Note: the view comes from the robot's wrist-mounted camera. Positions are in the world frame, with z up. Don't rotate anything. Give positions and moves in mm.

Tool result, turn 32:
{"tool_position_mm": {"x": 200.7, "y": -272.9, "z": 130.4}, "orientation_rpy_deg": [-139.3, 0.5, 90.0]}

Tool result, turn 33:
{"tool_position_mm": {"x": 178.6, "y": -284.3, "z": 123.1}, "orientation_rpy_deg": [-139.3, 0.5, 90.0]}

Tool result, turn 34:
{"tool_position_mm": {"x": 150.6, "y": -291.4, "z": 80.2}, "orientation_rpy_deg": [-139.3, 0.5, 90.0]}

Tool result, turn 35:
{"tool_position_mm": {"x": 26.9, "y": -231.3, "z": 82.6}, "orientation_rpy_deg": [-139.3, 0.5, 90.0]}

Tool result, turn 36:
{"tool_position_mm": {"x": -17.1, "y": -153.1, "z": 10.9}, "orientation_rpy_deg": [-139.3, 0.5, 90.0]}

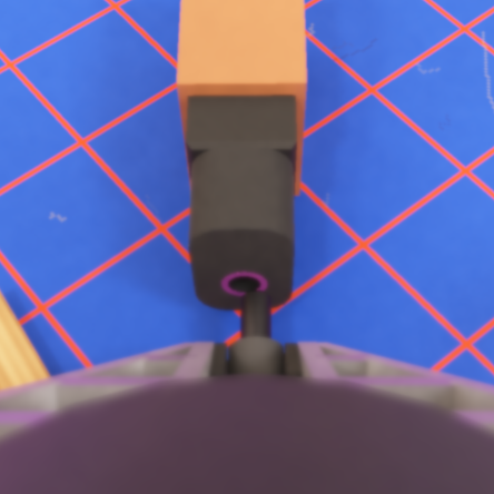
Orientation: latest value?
[-139.3, 0.5, 90.0]
